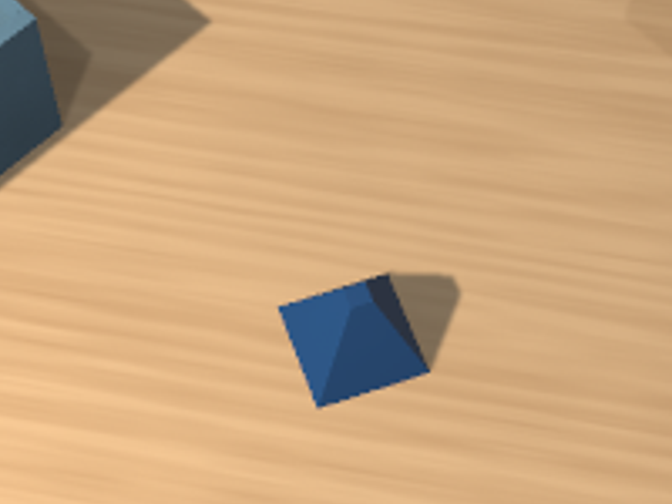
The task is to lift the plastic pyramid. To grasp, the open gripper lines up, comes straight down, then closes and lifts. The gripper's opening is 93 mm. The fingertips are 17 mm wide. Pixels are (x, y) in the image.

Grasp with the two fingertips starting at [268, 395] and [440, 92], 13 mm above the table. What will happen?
It slips out of the fingers as they lift.
